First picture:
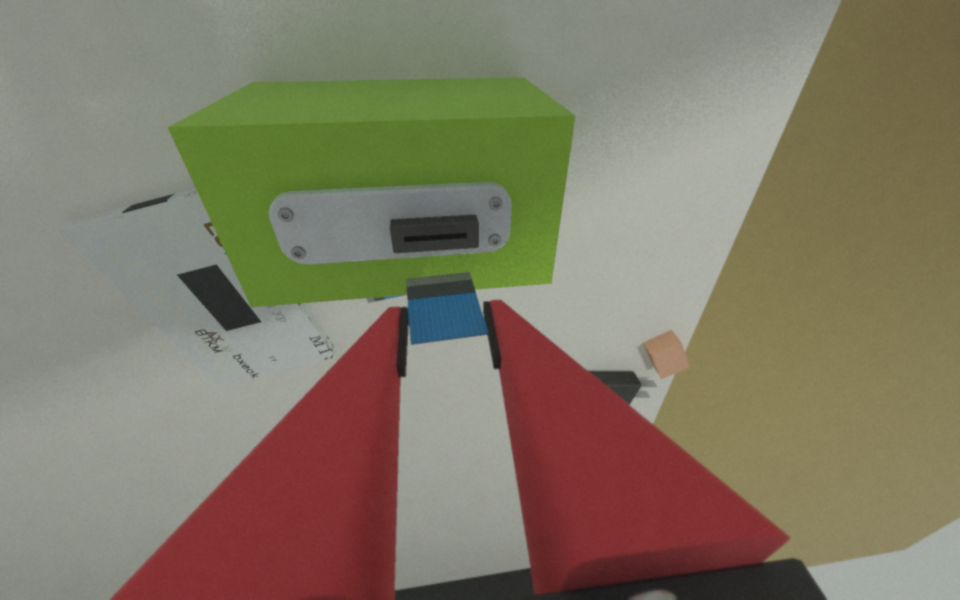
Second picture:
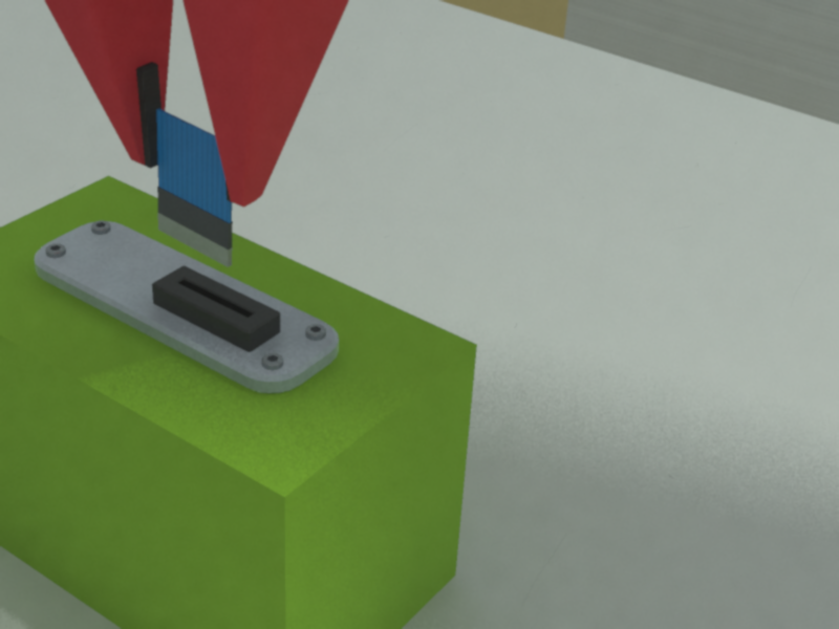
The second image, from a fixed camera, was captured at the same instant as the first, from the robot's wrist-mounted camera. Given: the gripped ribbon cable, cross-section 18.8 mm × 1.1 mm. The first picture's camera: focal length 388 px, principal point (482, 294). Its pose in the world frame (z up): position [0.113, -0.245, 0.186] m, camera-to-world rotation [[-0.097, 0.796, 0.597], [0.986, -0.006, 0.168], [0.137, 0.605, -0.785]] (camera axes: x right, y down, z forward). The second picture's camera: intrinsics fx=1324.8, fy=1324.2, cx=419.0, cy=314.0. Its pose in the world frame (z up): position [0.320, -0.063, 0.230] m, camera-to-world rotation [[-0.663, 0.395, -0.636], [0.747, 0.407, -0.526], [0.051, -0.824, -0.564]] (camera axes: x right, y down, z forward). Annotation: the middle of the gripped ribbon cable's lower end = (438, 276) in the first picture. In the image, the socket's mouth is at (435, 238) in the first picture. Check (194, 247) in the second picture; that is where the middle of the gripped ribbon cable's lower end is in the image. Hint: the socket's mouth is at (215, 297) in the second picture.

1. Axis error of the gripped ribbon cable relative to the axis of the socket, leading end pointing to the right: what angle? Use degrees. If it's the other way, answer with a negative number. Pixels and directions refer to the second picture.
-2
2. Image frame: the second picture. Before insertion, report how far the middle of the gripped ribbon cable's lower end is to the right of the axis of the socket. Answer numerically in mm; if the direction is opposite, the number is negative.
-3.6
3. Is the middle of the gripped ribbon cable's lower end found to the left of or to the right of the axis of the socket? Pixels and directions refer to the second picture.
left
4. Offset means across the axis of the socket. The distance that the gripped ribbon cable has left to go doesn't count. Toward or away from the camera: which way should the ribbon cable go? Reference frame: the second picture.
Away from the camera
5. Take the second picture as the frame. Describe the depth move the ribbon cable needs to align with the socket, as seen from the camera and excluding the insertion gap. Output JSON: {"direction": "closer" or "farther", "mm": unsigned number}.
{"direction": "farther", "mm": 3.3}
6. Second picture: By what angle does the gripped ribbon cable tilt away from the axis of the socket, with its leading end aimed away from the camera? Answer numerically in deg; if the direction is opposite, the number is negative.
2
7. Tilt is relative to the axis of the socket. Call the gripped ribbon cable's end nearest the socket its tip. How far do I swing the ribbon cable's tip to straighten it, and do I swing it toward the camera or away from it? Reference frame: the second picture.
2°, toward the camera
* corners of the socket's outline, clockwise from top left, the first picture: (403, 237), (466, 233), (466, 238), (404, 242)
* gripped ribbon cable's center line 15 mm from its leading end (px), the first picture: (444, 308)
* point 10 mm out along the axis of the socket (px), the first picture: (437, 254)
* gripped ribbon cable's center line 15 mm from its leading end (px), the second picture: (194, 181)
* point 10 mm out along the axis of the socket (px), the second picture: (213, 255)
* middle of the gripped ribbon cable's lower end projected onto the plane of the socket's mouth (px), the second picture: (197, 306)
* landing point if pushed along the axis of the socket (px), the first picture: (436, 251)
